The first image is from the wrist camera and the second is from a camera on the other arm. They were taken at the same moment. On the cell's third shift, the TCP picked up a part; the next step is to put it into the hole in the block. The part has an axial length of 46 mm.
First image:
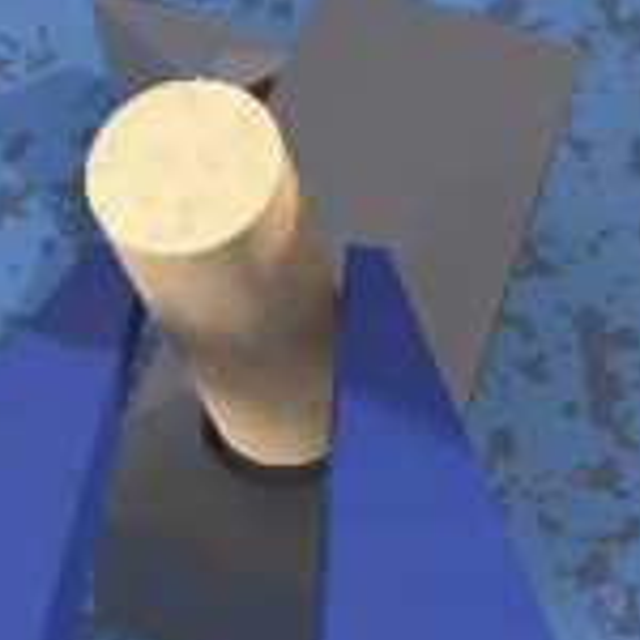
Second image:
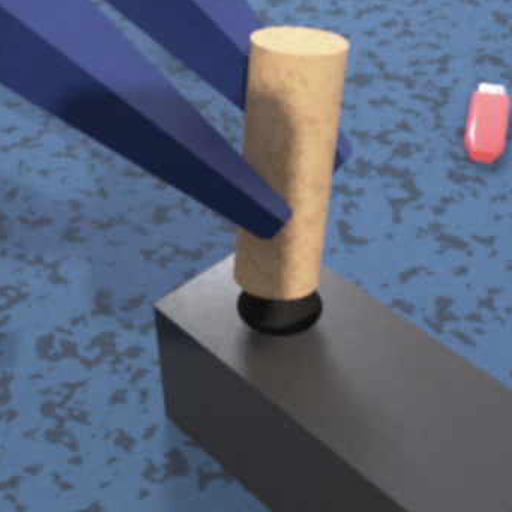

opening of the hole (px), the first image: [281, 415]
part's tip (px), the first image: [289, 390]
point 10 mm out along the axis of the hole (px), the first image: [286, 373]
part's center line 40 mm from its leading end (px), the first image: [200, 202]
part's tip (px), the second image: [275, 277]
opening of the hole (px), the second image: [279, 305]
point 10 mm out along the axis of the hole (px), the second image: [280, 268]
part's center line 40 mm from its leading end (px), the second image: [295, 77]
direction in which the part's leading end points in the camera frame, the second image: [-0.06, 0.86, 0.50]
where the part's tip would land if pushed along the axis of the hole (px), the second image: [275, 304]
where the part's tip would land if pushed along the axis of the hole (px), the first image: [285, 422]
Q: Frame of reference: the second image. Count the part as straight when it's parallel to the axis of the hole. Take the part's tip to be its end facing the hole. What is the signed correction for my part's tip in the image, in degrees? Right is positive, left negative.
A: 4°
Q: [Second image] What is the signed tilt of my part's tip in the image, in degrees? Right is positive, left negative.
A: -4°
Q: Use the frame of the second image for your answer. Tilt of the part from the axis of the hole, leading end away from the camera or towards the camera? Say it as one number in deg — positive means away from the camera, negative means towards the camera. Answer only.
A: -14
